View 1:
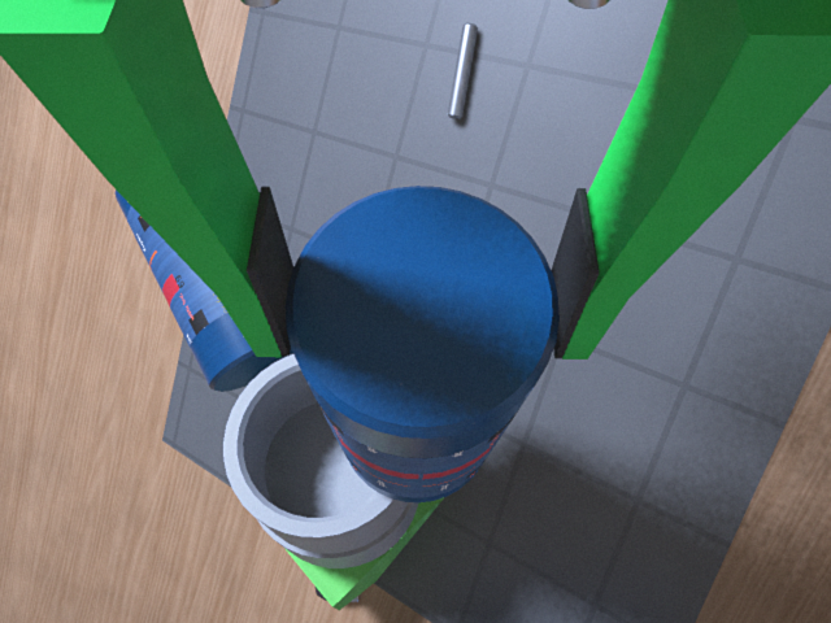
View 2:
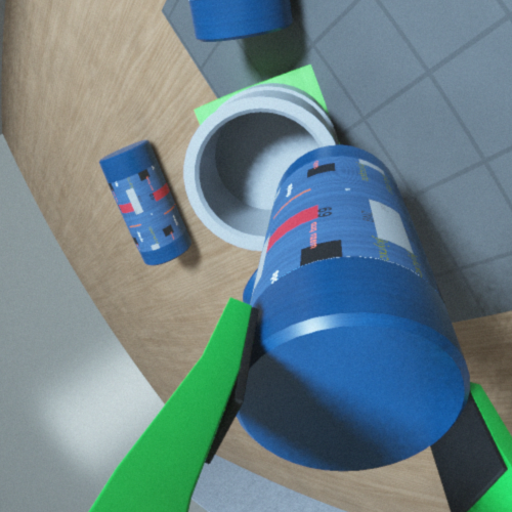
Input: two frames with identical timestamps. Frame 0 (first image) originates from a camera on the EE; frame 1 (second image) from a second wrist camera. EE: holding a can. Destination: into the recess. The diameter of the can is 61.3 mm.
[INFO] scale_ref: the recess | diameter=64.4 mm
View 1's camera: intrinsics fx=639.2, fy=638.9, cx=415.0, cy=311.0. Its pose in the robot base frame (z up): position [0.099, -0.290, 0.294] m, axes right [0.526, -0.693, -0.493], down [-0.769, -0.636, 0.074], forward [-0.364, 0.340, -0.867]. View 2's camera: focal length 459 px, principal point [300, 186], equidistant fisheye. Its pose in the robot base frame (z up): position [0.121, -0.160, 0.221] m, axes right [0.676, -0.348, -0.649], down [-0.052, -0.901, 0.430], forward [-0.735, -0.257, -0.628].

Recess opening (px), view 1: [320, 436]
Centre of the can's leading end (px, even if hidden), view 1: [416, 425]
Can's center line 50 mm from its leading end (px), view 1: [417, 393]
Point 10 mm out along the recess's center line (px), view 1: [317, 428]
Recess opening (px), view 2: [261, 177]
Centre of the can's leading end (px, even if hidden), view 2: [337, 203]
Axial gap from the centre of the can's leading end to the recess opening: 3 mm
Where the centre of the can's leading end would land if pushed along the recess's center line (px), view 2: [337, 201]
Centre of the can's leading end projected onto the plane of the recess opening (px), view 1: [416, 427]
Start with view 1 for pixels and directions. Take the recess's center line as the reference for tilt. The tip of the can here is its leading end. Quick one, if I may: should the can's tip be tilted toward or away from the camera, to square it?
Toward
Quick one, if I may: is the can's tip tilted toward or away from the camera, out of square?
Away
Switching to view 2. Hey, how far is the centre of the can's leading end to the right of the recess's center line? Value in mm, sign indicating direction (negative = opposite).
38
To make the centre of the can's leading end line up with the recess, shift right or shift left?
Left
